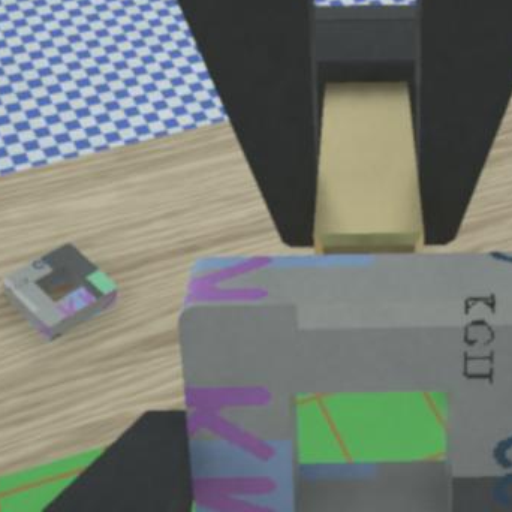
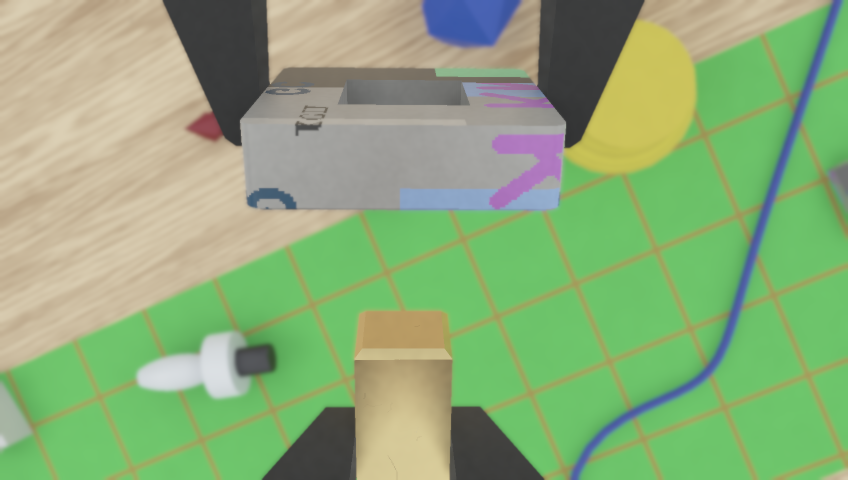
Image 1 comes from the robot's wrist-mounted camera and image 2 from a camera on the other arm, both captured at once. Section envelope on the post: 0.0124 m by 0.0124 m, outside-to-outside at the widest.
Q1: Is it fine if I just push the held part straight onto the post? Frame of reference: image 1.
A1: Yes. It's lined up and straight, so push it straight on.
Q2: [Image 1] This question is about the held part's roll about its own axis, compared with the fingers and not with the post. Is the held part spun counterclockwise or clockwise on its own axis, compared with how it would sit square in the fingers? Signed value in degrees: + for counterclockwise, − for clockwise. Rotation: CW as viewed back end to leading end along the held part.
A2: 0
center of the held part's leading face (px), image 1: (371, 401)
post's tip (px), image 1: (369, 285)
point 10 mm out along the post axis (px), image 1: (370, 332)
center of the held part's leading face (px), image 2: (403, 165)
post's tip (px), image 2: (403, 328)
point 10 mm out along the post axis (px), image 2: (403, 259)
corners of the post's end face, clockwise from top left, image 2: (365, 310), (441, 310), (444, 348), (362, 348)
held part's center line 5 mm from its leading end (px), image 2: (404, 124)
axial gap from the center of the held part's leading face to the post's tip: 22.4 mm
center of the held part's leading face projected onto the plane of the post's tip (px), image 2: (403, 328)
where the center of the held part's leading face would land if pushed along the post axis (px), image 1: (369, 285)
